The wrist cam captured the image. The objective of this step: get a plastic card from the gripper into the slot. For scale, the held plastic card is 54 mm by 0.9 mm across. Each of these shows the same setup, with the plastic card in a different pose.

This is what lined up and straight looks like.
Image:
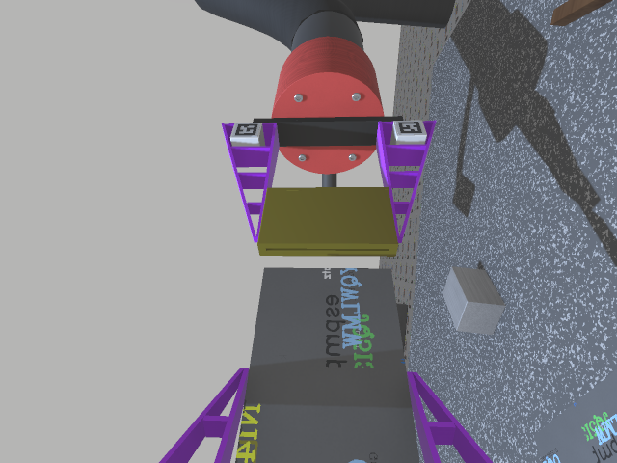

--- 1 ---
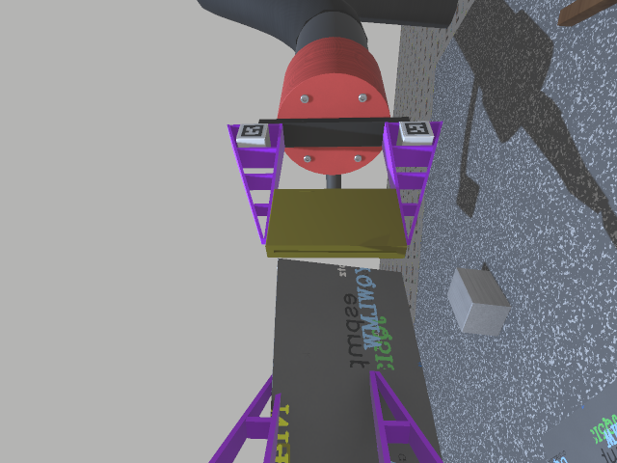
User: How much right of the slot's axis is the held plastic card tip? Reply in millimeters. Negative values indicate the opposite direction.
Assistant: 2
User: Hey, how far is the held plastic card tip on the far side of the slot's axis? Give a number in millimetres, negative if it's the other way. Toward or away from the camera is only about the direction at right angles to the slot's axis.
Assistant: -2
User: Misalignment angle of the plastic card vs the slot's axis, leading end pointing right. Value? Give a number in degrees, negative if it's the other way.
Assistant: -2.8
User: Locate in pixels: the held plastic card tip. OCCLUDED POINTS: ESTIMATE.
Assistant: [341, 265]
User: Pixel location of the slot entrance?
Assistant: [335, 251]
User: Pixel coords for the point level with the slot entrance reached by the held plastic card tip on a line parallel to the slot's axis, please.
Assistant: [340, 248]

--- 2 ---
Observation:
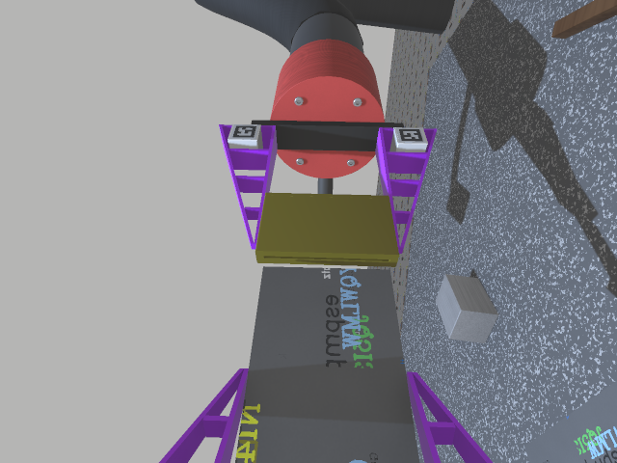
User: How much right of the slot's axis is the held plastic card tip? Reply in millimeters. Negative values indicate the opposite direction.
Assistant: 0
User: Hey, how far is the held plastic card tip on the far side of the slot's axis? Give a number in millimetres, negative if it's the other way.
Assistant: 0
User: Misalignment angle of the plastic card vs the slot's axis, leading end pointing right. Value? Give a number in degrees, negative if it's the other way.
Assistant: -0.3
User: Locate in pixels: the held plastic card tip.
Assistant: [326, 268]
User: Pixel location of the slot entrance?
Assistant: [326, 259]
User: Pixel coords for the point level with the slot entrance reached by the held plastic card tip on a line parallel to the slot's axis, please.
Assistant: [326, 259]

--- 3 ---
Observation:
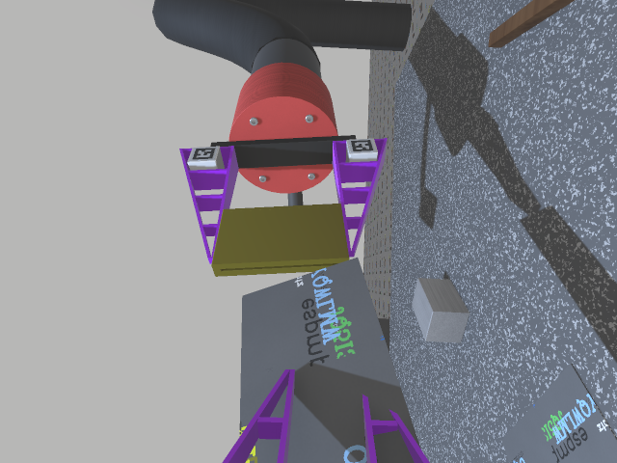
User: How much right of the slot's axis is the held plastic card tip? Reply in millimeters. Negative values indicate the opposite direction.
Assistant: 8
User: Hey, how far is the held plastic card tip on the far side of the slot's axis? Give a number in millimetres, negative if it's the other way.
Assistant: -2
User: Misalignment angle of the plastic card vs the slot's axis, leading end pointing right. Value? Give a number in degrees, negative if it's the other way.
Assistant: -5.2
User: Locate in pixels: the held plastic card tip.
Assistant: [299, 277]
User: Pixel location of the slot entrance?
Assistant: [281, 267]
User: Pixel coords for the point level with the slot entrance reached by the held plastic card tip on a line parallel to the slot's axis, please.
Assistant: [298, 265]

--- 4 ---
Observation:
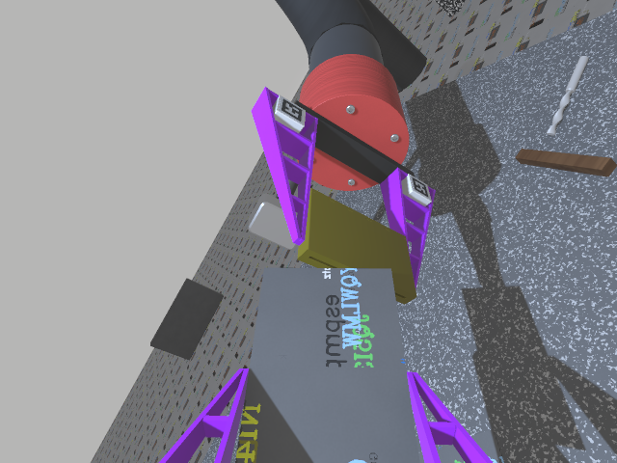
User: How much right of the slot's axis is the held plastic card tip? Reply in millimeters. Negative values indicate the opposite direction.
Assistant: -14
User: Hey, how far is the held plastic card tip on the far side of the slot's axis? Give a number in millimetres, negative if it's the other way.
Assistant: -11
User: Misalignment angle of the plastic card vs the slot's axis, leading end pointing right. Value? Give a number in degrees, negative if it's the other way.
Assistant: -0.3
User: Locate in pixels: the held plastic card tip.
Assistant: [327, 268]
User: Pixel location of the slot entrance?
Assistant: [360, 279]
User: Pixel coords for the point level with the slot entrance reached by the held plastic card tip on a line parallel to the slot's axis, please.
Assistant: [327, 265]

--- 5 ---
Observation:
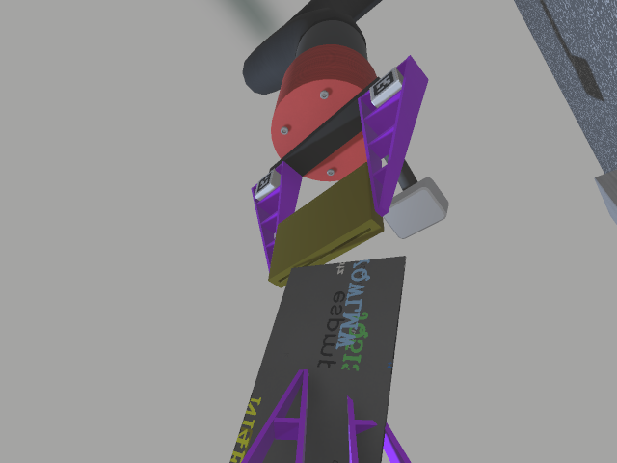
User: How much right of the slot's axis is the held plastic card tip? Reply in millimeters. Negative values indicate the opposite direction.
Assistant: 9
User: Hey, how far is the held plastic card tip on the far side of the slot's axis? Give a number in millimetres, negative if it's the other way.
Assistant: -6
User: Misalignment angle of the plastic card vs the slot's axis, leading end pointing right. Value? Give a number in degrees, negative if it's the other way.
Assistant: 11.2
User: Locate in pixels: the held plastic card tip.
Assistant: [342, 262]
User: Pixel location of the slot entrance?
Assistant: [320, 257]
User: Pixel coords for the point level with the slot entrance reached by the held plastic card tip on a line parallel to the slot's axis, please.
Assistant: [342, 250]

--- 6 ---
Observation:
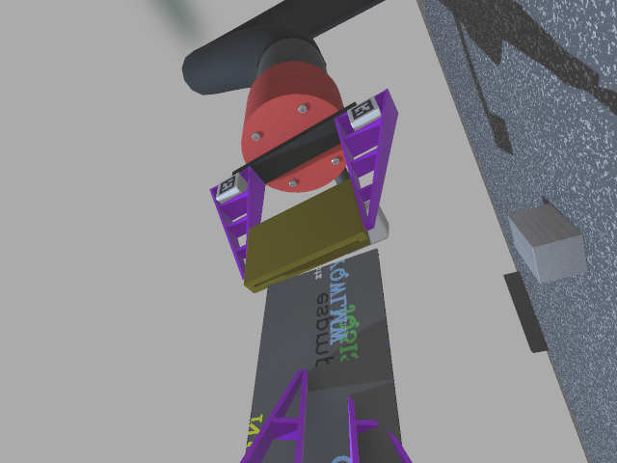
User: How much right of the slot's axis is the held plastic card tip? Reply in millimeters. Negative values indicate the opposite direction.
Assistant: 6
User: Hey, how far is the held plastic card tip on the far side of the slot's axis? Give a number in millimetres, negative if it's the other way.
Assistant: -4
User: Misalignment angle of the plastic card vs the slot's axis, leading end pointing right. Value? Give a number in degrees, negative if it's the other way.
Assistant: 5.6
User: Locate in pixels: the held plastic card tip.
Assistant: [319, 268]
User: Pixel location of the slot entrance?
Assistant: [304, 265]
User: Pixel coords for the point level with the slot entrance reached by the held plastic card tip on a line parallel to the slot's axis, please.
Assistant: [317, 257]

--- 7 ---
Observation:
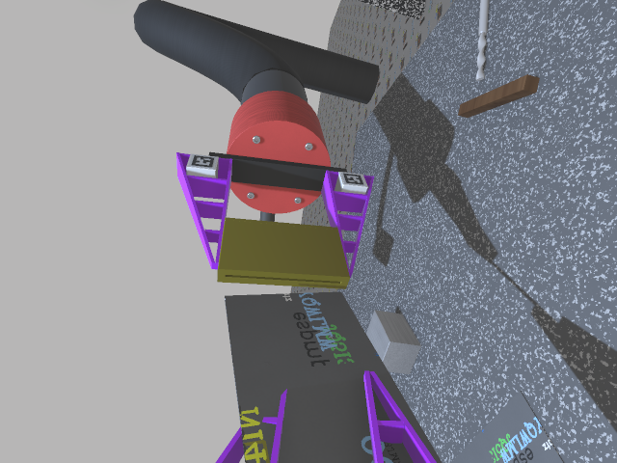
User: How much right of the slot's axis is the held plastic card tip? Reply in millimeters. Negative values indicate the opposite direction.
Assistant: 0
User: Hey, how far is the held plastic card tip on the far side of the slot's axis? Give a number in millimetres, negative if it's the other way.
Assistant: 0
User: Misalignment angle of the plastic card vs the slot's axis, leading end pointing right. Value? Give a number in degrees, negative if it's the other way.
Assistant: -10.8
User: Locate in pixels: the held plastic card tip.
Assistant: [285, 294]
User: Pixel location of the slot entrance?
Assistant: [285, 279]
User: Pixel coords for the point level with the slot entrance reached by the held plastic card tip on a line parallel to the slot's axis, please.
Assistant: [284, 279]
